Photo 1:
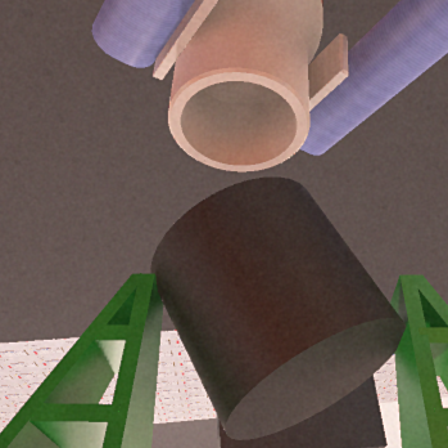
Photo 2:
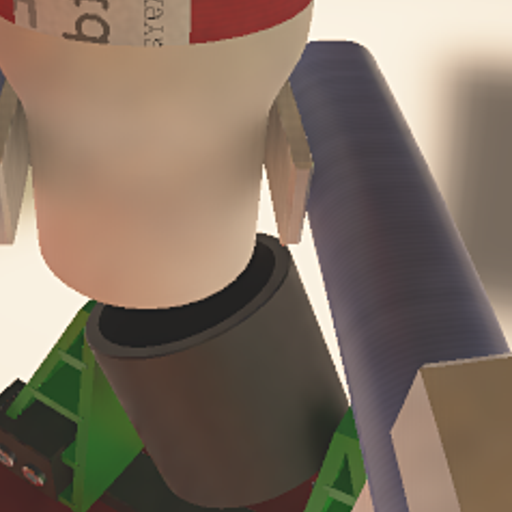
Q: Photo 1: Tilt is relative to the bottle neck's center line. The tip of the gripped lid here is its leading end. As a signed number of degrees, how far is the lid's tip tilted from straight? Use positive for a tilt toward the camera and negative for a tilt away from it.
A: -3°

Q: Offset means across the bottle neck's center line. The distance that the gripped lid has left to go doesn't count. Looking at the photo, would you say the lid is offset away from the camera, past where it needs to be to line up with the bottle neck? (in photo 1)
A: Yes

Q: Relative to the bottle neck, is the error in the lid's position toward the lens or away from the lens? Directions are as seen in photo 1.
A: Away from the lens

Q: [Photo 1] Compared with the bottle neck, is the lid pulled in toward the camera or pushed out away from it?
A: Pushed out

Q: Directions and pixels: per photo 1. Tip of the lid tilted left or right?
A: Left

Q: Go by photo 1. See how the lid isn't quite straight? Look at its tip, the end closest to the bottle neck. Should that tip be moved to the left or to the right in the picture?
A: Right

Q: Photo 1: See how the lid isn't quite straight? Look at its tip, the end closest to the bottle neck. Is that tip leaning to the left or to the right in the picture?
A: Left
